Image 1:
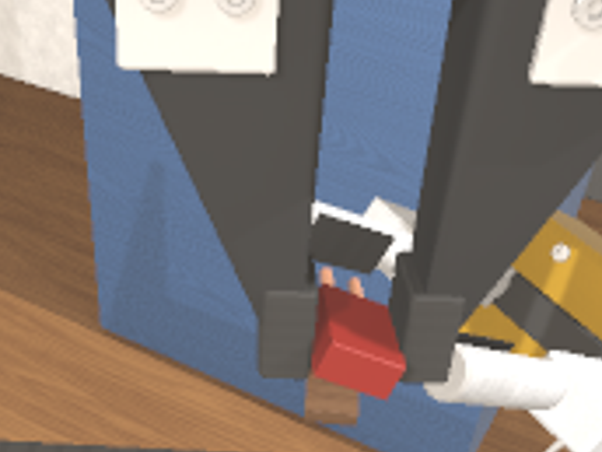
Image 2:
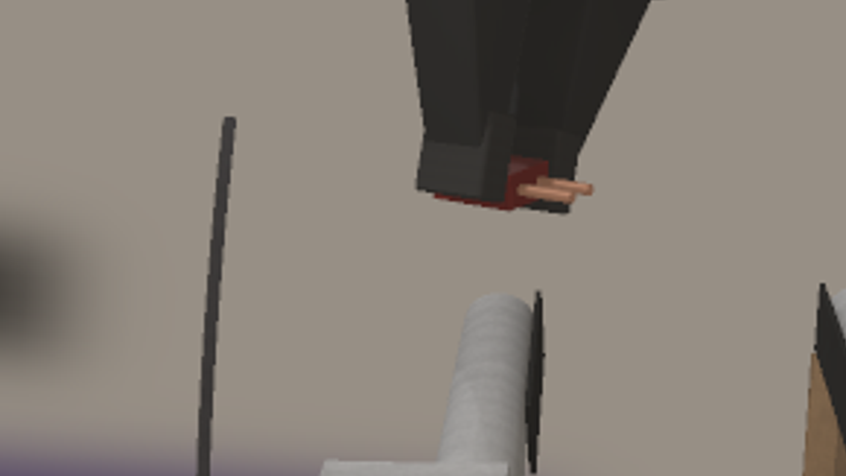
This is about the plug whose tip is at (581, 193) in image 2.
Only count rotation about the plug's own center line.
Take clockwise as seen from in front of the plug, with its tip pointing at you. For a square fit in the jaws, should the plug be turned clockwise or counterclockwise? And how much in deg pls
Clockwise, 20°

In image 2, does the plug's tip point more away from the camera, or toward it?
Toward

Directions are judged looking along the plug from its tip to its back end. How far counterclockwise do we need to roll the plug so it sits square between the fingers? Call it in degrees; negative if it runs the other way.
-20

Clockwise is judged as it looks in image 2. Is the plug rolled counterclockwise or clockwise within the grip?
Counterclockwise
